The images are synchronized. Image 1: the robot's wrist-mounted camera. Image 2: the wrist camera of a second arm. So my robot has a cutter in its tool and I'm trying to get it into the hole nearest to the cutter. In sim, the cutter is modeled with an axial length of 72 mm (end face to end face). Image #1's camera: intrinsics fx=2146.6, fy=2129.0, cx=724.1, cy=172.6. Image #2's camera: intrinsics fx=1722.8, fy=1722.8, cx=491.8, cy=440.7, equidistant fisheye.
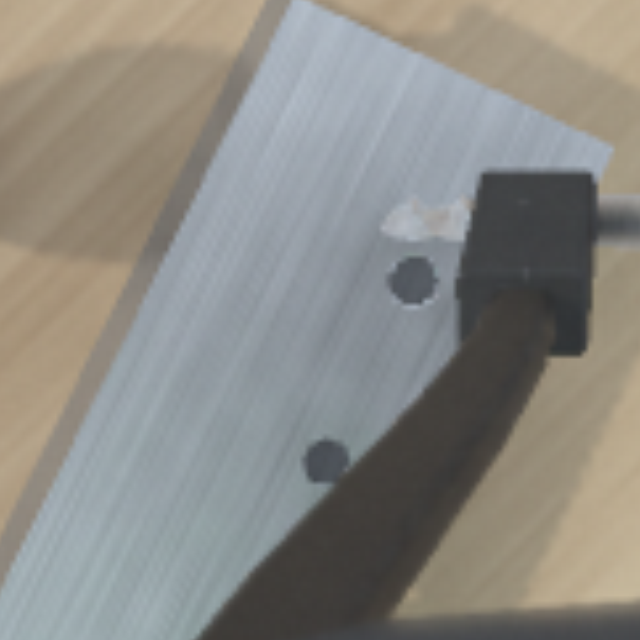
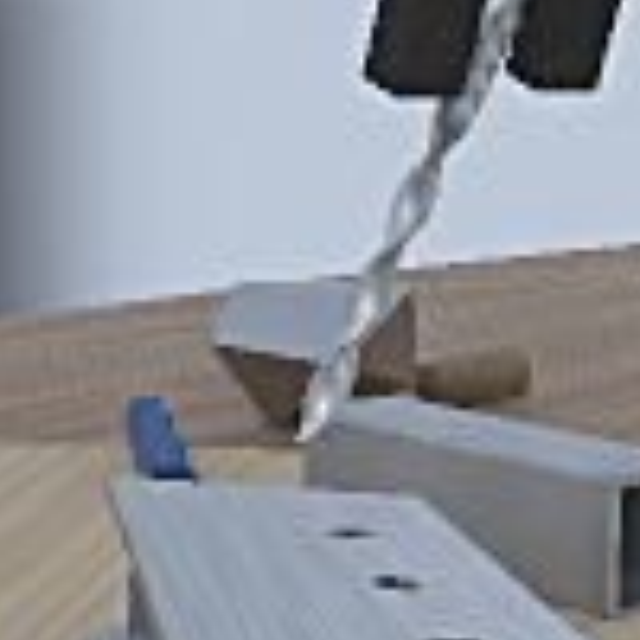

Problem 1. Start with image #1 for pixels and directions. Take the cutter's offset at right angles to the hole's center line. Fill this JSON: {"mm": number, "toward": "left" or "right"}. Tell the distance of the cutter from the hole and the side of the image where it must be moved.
{"mm": 1.9, "toward": "right"}
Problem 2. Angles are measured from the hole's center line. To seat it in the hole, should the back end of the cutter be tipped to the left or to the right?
left
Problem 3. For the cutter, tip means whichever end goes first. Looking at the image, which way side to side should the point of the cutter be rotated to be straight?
Right
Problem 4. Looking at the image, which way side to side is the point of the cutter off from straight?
Left
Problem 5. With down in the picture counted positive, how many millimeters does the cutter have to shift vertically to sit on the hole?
7.2 mm
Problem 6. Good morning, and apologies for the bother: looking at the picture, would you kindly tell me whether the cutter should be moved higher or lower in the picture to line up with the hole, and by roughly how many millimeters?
Lower, by 7.2 mm
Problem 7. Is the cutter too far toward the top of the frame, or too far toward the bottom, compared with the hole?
Too far toward the top
